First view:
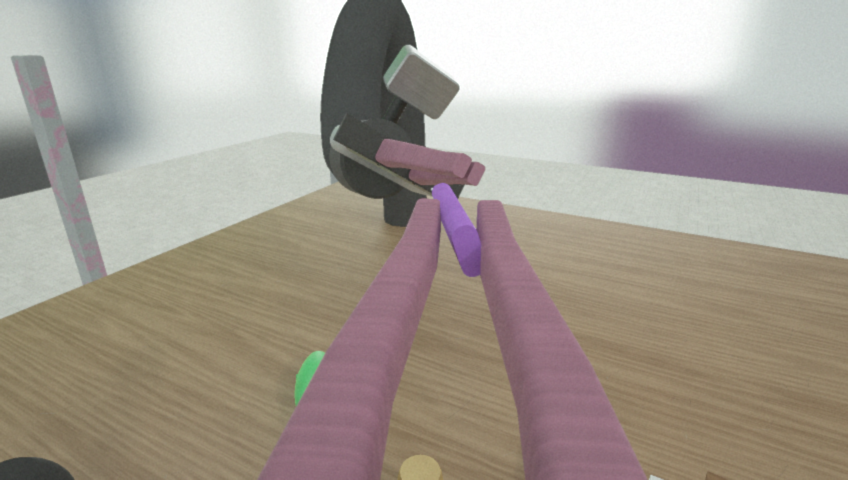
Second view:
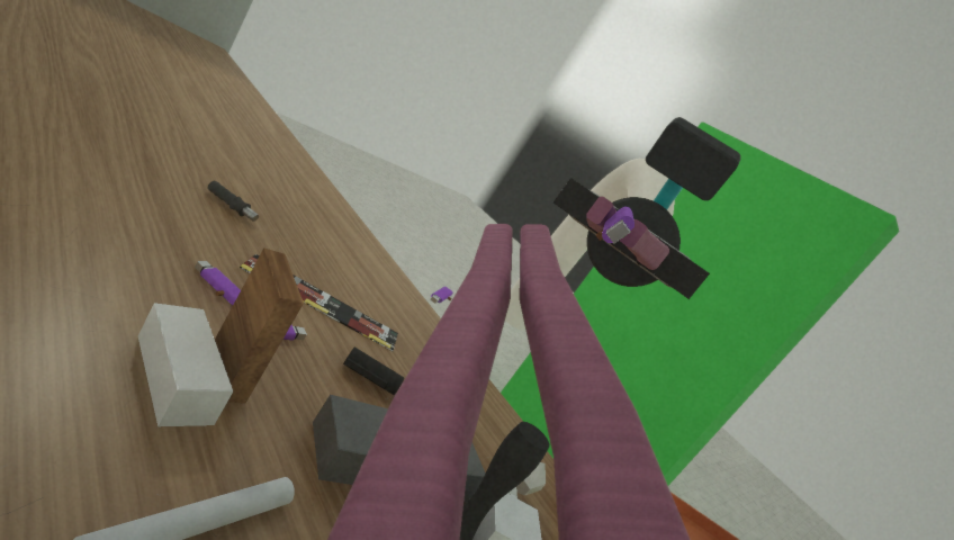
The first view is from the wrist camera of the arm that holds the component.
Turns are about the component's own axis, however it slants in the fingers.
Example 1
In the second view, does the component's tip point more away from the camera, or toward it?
toward
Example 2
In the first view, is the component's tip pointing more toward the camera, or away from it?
away
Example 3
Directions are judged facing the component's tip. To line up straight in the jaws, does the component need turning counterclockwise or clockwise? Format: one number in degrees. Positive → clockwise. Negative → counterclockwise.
-18
